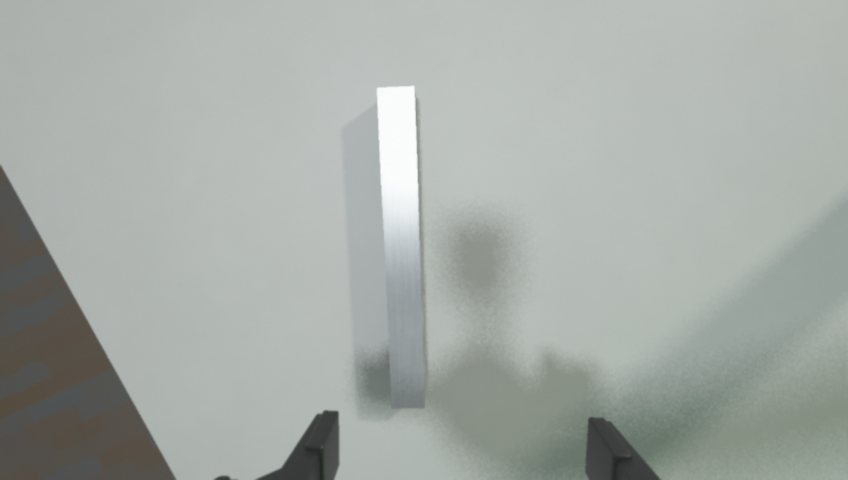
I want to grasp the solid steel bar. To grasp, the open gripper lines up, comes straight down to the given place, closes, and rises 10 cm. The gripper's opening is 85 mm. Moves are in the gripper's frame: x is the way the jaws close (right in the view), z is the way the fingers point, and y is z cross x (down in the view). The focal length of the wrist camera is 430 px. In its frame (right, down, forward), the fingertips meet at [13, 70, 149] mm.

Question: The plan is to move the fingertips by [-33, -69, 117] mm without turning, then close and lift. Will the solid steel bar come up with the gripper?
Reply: Yes
